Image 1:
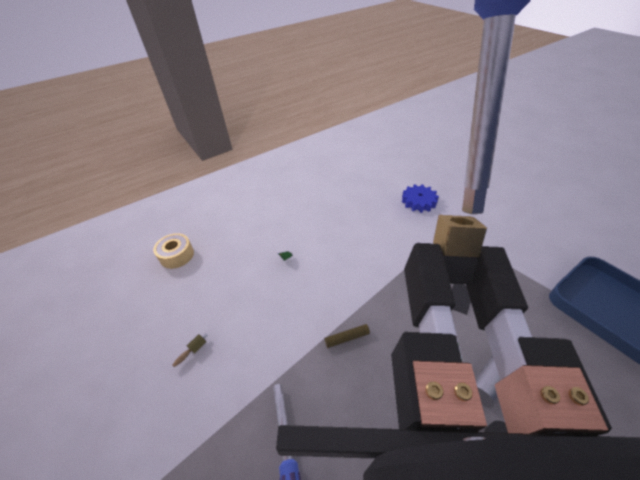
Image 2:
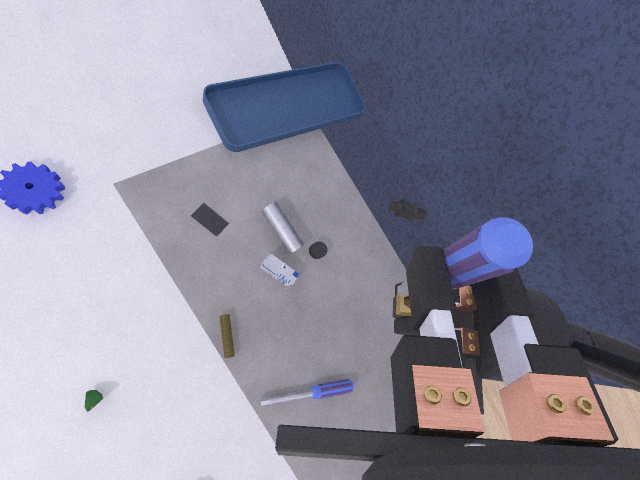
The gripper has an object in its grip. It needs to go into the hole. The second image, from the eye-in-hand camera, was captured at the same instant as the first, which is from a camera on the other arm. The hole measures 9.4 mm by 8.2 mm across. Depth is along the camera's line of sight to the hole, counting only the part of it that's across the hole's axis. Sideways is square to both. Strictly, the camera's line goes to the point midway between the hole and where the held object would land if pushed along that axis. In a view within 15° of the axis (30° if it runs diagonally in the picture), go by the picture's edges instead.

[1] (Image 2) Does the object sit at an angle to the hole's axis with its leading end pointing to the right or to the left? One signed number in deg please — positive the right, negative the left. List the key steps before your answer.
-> Leading end at x=403, y=290
50 mm back along its center line: x=429, y=278
If it were straight, that would be at x=426, y=265
The difference has a component of 1.9 px to the right
At about 2.03 px/mm, that's 1.9 / 2.03 = 0.9 mm
Its back end leans asin(0.9 / 50) = 1° that way, so its leading end points to the left
=> -1
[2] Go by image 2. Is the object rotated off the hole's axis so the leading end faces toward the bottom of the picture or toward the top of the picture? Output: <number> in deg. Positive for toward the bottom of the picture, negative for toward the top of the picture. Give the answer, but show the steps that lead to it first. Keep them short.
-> Leading end at x=403, y=290
50 mm back along its center line: x=429, y=278
If it were straight, that would be at x=426, y=265
The difference has a component of 12.2 px toward the bottom of the picture
At about 1.97 px/mm, that's 12.2 / 1.97 = 6.2 mm
Its back end leans asin(6.2 / 50) = 7° that way, so its leading end points toward the top of the picture
=> -7
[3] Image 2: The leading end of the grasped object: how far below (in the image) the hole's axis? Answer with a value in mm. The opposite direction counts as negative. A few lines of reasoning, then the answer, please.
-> Leading end at x=403, y=290, hole at x=410, y=301
Gap along the axis ≈ 2.4 mm
Pushed straight in, it lands at x=402, y=291
Its miss has a component of 9.9 px toward the top of the picture
Scale that way ≈ 1.56 px/mm
Offset = 9.9 / 1.56 = 6.3 mm
=> -6.3
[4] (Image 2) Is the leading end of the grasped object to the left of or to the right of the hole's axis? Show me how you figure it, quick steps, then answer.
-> Leading end at x=403, y=290, hole at x=410, y=301
Gap along the axis ≈ 2.4 mm
Pushed straight in, it lands at x=402, y=291
Its miss has a component of 7.3 px to the left
Scale that way ≈ 1.56 px/mm
Offset = 7.3 / 1.56 = 4.7 mm
=> left
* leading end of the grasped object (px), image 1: x=472, y=211
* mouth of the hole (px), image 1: x=461, y=221
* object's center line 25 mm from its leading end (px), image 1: x=482, y=145
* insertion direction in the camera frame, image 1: [-0.06, 0.91, 0.41]
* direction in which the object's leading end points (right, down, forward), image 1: [0.06, 0.90, 0.44]
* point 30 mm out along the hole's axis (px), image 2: x=424, y=289
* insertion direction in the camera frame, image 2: [-0.02, 0.38, 0.93]
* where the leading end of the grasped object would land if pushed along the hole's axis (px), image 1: x=471, y=217
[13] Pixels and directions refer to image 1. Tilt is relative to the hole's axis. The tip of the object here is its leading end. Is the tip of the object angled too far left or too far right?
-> Too far right
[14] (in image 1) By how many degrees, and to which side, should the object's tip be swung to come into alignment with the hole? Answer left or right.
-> 6 degrees, left
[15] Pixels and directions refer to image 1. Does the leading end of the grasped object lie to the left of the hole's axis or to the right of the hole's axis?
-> right
